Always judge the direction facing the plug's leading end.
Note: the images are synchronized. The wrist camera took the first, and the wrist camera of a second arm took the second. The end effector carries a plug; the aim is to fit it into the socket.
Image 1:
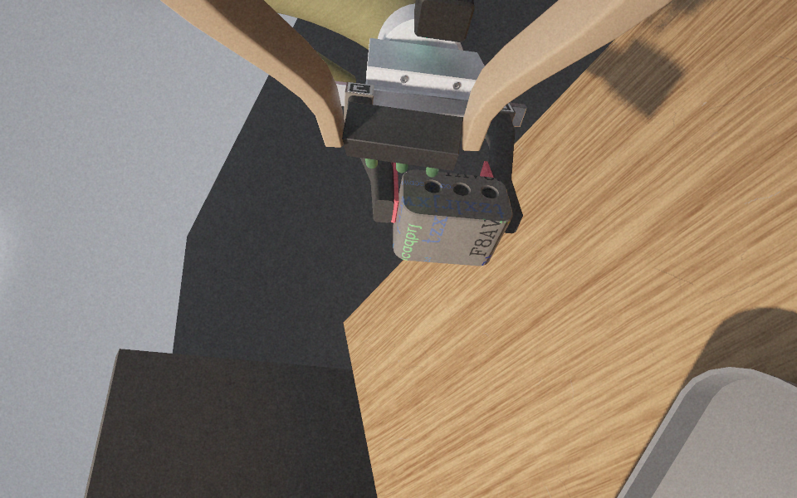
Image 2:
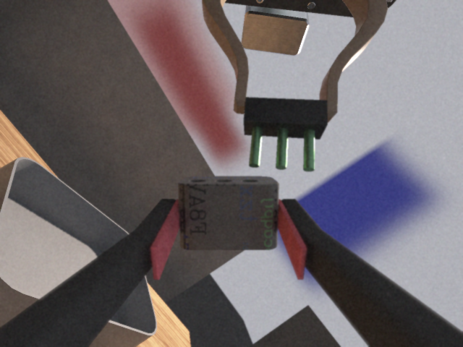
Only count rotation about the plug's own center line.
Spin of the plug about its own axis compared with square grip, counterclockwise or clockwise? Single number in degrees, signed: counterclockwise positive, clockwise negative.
+7
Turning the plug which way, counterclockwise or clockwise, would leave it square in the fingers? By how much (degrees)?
Clockwise, 7°
